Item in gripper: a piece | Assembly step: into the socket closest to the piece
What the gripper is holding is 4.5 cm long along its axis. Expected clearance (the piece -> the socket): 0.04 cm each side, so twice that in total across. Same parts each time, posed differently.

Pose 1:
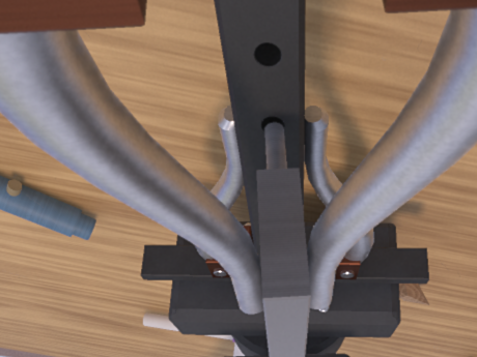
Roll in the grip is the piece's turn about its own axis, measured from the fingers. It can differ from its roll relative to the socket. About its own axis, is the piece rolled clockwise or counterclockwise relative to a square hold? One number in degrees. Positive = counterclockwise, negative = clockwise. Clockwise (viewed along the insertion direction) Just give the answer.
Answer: -1
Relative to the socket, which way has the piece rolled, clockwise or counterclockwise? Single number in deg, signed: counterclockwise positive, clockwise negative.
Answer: -1
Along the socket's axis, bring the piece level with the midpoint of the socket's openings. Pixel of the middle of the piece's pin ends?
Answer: (275, 166)

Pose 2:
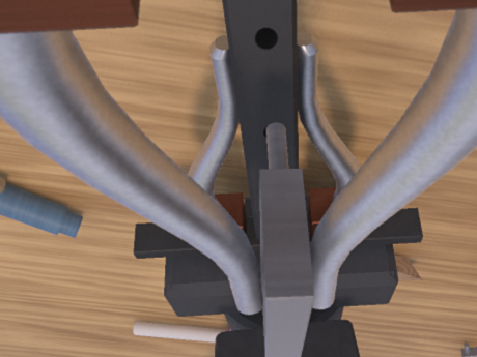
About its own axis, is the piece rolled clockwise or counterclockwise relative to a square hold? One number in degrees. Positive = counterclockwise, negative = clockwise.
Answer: -4
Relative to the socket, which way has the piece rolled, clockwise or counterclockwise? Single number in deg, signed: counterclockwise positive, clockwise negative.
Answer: -4
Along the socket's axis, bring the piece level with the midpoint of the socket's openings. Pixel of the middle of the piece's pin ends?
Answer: (272, 118)

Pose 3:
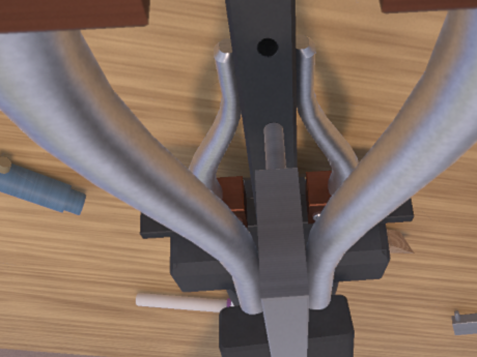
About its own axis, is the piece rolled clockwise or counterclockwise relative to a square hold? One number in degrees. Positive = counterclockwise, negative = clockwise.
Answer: 0
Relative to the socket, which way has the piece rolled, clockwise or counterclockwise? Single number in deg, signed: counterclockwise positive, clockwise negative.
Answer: 0
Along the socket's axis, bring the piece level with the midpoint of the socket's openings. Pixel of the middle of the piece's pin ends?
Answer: (270, 92)

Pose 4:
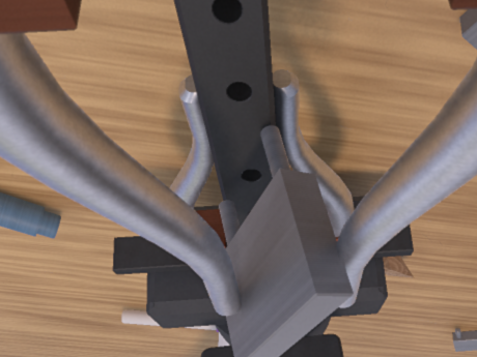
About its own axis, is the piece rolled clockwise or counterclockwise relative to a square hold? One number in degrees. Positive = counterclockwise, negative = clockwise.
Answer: -29
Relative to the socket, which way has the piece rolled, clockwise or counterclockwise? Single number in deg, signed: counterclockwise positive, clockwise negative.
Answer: -29
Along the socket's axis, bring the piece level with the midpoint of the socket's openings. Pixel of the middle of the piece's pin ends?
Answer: (245, 165)

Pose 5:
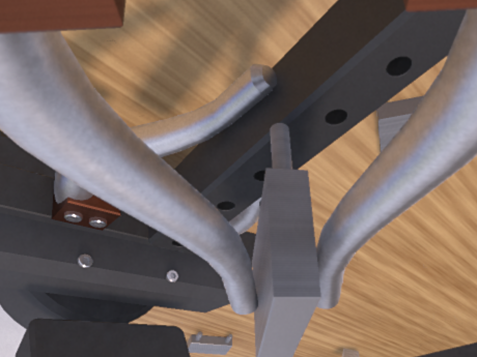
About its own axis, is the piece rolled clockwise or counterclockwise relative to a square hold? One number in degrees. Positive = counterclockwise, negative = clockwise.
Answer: -10
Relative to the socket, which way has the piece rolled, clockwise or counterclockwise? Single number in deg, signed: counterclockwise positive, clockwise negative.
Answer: 32
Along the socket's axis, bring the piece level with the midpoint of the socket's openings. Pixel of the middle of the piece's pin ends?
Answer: (271, 158)

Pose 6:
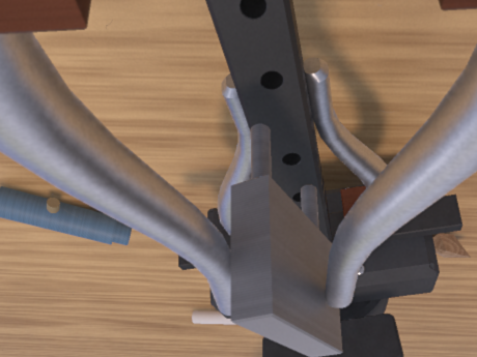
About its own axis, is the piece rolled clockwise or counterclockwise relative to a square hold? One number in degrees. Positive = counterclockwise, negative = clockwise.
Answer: 24
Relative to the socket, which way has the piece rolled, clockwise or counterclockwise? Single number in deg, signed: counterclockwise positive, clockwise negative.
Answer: 16
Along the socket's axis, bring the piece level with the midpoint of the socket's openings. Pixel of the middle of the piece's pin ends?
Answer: (283, 123)

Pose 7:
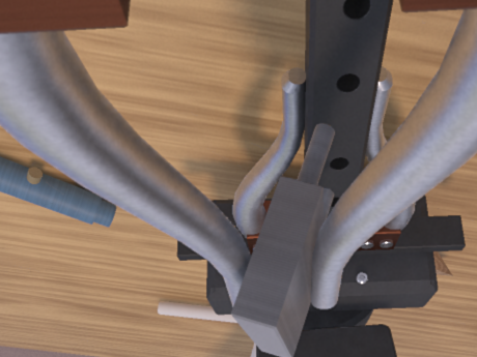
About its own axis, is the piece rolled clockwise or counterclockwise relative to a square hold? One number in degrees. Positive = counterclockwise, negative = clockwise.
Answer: 5
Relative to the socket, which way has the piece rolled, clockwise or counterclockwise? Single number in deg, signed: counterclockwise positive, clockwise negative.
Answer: 2
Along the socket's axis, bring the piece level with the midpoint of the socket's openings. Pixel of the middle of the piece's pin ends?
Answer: (323, 124)

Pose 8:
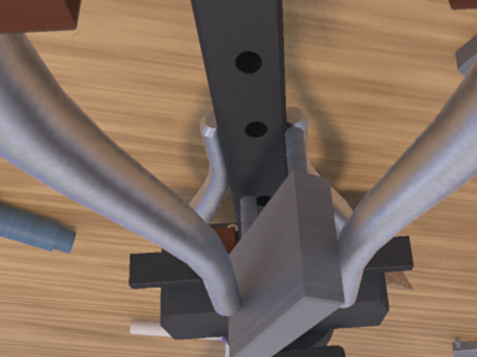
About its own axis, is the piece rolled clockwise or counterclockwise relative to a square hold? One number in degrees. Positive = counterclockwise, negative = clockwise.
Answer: -28
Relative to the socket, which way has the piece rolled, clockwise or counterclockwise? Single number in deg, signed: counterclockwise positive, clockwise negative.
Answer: -28
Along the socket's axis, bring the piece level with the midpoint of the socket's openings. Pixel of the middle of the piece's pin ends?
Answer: (269, 163)
